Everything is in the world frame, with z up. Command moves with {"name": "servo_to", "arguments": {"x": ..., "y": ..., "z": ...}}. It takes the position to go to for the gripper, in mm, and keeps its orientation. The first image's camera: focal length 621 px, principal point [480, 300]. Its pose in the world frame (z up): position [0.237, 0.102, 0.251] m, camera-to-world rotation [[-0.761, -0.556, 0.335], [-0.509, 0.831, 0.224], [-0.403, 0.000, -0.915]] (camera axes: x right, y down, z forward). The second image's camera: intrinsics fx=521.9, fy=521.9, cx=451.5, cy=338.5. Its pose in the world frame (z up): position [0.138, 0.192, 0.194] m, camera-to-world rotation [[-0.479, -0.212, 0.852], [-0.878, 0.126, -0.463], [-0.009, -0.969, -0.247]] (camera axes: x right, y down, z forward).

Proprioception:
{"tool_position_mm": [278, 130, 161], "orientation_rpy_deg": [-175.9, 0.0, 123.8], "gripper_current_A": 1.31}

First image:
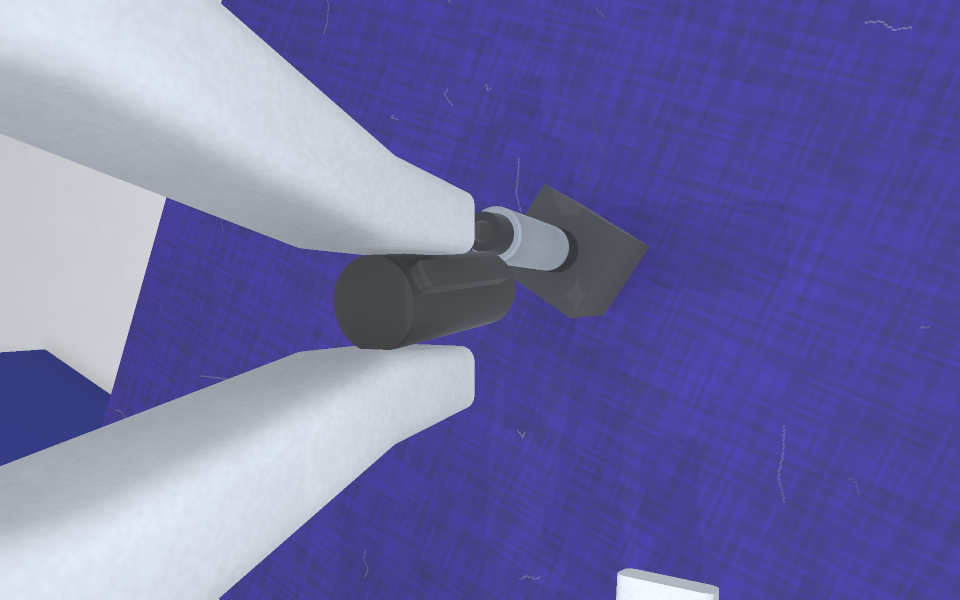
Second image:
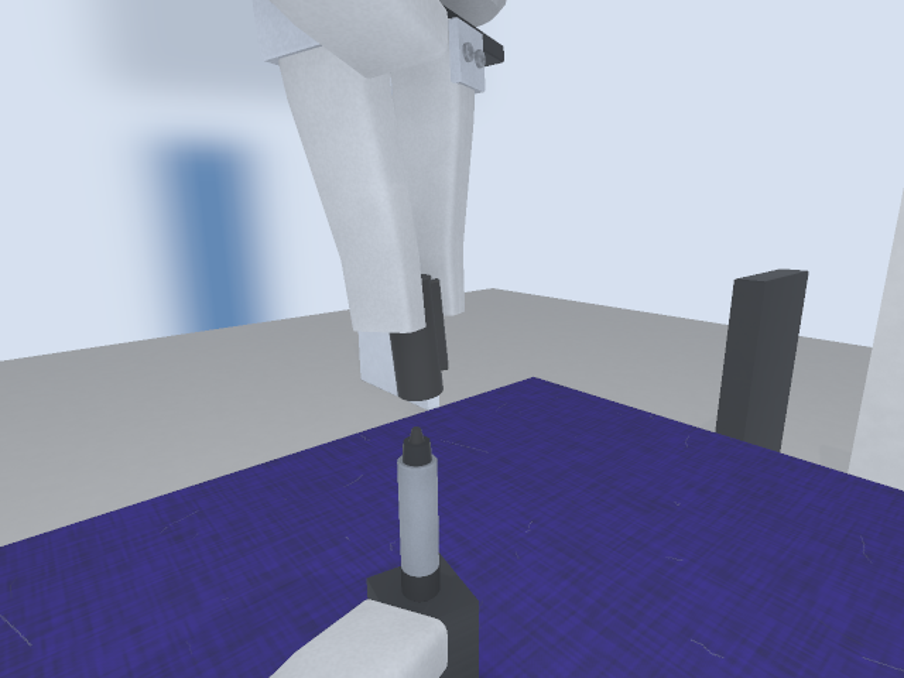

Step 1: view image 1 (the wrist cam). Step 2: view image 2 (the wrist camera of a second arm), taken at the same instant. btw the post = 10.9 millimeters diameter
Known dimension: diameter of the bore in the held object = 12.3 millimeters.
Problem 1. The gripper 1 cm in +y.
{"name": "servo_to", "arguments": {"x": 278, "y": 140, "z": 161}}
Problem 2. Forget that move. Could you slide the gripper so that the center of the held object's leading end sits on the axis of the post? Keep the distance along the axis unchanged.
{"name": "servo_to", "arguments": {"x": 295, "y": 124, "z": 161}}
